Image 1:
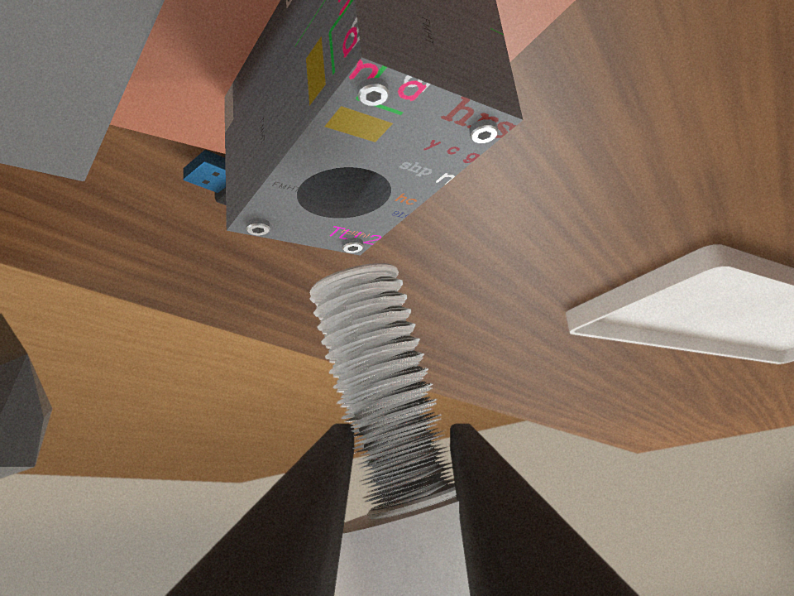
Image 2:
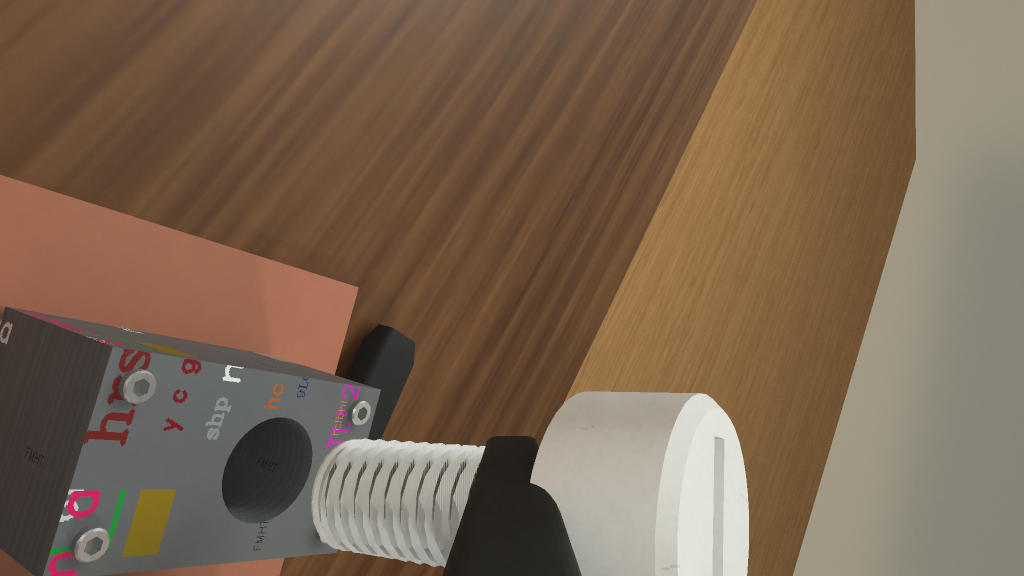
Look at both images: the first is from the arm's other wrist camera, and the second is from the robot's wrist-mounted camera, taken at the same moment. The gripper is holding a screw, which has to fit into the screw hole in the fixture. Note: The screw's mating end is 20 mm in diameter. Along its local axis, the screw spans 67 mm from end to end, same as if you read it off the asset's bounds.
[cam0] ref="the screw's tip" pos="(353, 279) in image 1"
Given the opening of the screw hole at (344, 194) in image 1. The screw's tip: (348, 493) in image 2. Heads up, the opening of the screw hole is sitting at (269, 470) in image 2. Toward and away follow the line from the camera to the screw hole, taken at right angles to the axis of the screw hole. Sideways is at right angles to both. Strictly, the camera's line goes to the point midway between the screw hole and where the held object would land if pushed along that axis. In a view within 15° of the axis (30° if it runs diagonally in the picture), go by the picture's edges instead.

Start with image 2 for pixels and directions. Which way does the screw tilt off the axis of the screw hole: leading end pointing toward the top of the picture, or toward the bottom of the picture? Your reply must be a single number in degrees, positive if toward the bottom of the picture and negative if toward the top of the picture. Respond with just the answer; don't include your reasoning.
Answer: 12
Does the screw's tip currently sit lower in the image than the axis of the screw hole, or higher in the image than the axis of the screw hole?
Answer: Higher
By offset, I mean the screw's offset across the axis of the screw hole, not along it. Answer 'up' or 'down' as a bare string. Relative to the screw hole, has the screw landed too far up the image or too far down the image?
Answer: up
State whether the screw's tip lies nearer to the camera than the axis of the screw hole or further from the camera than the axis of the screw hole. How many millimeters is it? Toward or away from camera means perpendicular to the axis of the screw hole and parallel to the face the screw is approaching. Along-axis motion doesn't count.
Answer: 1.4 mm further
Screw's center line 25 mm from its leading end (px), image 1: (385, 394)
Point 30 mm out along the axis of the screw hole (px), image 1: (356, 322)
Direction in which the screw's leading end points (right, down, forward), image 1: [-0.27, -0.94, 0.22]
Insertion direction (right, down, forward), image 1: [-0.12, -0.92, 0.37]
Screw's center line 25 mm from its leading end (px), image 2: (462, 506)
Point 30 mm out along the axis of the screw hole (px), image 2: (380, 520)
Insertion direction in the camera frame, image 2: [-0.81, -0.15, 0.56]
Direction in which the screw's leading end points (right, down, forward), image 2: [-0.86, 0.05, 0.51]
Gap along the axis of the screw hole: 19.6 mm
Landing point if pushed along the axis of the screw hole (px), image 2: (279, 462)
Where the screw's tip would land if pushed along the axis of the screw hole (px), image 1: (346, 199)
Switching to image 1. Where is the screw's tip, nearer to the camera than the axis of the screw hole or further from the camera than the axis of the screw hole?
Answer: Further
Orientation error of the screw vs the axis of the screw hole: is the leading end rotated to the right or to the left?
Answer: Left
